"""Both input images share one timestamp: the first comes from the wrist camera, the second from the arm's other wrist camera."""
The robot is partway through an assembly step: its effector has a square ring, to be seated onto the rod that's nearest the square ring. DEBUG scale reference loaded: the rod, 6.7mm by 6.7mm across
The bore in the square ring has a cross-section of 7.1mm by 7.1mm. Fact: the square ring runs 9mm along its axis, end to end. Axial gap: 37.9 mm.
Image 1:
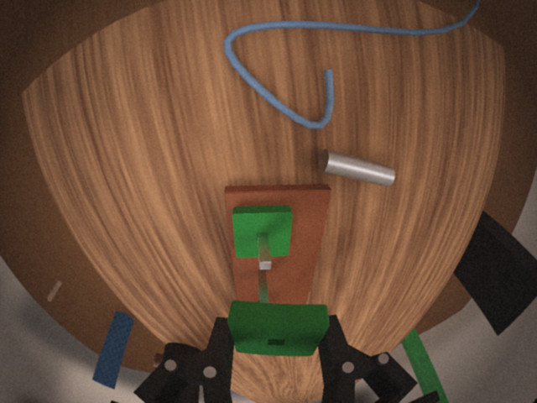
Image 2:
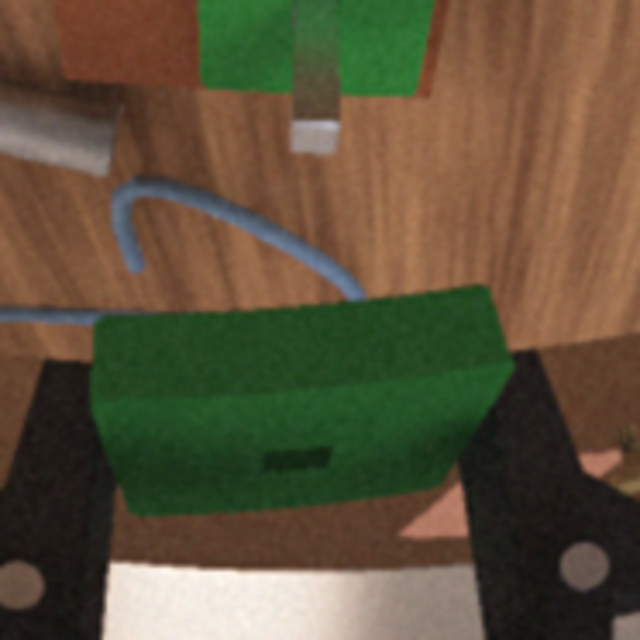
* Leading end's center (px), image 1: (277, 325)
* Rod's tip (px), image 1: (265, 266)
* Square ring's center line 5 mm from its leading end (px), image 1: (276, 334)
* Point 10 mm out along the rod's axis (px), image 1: (266, 279)
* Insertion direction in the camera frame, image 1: [-0.07, -0.48, 0.88]
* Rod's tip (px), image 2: (314, 141)
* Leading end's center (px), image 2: (287, 386)
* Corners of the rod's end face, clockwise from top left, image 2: (297, 127), (335, 129), (332, 153), (295, 152)
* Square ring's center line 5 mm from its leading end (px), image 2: (292, 426)
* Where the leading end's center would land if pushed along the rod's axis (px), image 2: (296, 137)
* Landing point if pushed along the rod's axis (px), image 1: (269, 267)

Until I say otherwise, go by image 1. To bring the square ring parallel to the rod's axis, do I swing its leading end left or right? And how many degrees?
9 degrees left

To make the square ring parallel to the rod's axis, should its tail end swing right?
Yes

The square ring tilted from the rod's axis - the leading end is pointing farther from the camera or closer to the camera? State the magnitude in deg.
1 degree farther

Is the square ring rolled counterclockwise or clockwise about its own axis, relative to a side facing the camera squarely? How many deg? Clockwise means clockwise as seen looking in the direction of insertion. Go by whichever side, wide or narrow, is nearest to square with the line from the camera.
2 degrees clockwise

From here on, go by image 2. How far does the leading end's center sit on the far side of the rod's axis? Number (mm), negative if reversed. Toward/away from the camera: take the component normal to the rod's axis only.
-0.8
